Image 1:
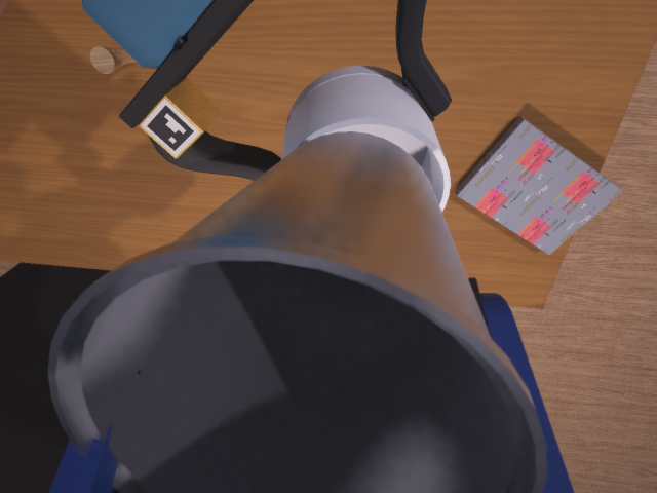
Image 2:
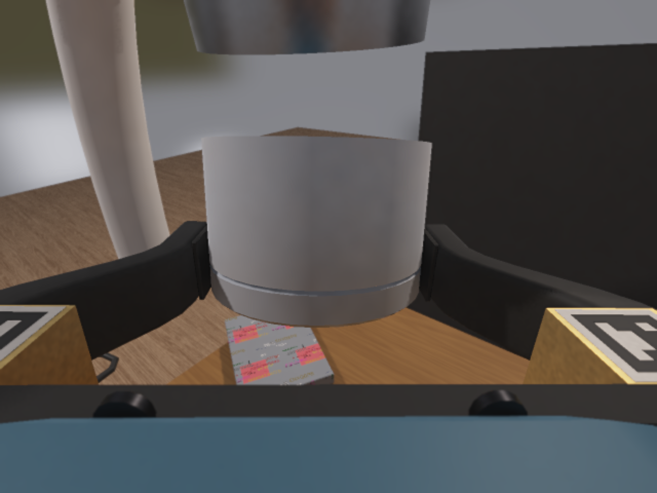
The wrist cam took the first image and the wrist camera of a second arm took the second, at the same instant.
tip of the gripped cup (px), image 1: (349, 218)
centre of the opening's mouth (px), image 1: (362, 197)
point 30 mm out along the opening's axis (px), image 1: (369, 267)
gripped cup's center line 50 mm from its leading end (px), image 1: (313, 343)
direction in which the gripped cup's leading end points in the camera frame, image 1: [0.16, -0.47, 0.87]
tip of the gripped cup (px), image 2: (311, 42)
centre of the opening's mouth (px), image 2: (317, 142)
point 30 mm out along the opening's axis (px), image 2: (319, 6)
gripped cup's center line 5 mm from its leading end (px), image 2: (309, 14)
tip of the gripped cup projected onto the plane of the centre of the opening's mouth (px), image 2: (310, 140)
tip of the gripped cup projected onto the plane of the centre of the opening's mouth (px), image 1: (347, 175)
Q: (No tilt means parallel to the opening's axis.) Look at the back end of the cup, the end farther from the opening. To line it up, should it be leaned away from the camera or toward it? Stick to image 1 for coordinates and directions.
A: Away
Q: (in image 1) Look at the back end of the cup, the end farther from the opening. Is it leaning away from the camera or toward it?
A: Toward it
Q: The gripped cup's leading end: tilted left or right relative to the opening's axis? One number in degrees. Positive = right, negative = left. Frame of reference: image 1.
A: 8
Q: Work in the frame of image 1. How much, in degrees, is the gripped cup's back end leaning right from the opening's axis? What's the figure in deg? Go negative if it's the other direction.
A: -8
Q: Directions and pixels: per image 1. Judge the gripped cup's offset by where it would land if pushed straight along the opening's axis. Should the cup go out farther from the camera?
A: Yes
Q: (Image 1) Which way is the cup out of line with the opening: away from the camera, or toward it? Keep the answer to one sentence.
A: It is out of line toward the camera.
